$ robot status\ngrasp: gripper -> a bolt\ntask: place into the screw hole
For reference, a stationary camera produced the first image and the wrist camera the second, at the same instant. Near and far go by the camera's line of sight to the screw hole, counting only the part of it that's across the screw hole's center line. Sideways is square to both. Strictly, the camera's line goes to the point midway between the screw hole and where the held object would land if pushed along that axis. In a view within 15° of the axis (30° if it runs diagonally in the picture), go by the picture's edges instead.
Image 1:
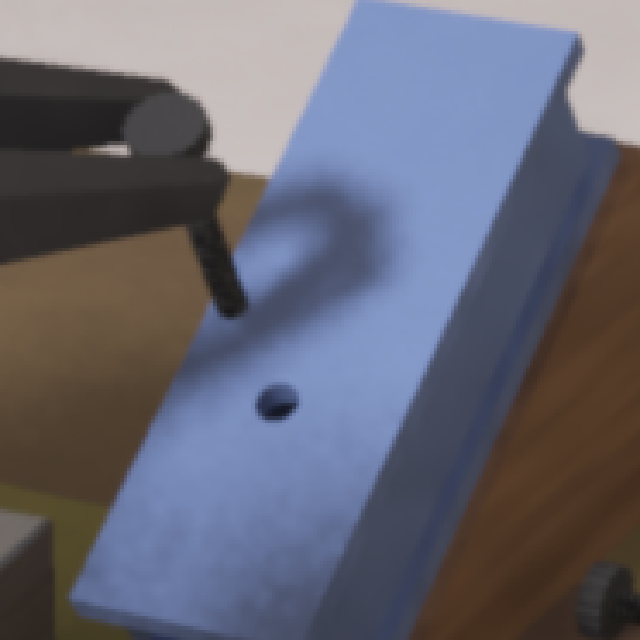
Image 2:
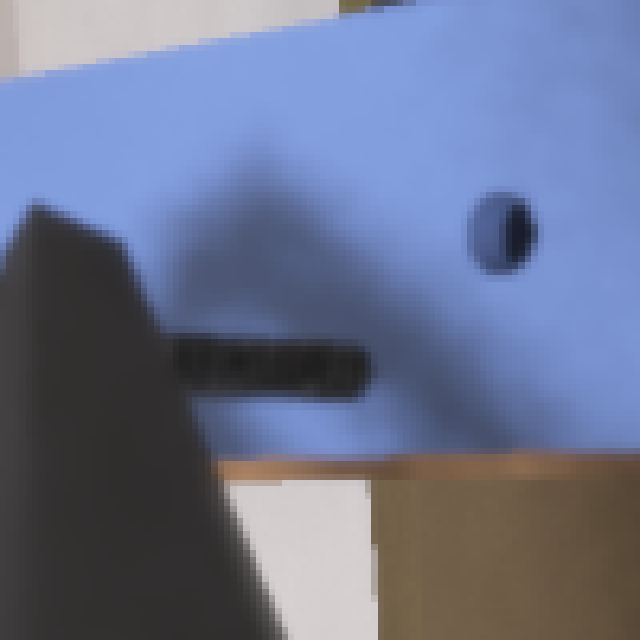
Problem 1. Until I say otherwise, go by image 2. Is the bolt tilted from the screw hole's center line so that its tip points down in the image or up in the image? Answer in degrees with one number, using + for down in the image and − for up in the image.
+1
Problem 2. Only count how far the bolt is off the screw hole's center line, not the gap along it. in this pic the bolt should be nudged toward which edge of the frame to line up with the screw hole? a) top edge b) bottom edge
a
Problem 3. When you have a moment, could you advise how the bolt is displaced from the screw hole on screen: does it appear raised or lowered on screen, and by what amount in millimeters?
Lowered, 9.0 mm
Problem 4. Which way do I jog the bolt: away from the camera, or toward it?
toward
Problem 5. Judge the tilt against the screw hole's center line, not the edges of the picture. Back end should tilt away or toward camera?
toward
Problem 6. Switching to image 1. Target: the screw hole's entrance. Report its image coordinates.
(277, 402)
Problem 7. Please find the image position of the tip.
(232, 306)
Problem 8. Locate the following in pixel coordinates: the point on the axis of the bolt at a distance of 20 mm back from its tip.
(192, 197)
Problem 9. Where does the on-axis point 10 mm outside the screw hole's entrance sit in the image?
(253, 353)
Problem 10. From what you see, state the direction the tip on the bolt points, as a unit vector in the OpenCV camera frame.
[0.22, 0.56, 0.80]
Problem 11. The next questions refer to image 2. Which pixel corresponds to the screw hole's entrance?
(501, 233)
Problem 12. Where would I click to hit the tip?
(352, 372)
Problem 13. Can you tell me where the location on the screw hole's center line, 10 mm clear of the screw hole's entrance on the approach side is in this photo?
(402, 227)
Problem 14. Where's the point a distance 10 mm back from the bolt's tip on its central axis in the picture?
(241, 367)
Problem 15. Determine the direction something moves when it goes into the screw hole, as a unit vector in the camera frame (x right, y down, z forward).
[0.73, 0.05, 0.69]
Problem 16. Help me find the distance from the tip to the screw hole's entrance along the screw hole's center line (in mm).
4.3
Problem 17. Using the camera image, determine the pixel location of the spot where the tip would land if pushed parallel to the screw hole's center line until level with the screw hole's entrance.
(394, 372)
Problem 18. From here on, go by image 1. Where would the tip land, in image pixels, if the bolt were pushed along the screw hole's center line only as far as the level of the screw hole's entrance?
(243, 328)
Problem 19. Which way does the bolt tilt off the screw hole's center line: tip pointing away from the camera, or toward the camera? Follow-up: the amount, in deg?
1° toward
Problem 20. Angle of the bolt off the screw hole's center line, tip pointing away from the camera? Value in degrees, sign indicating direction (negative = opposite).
-1
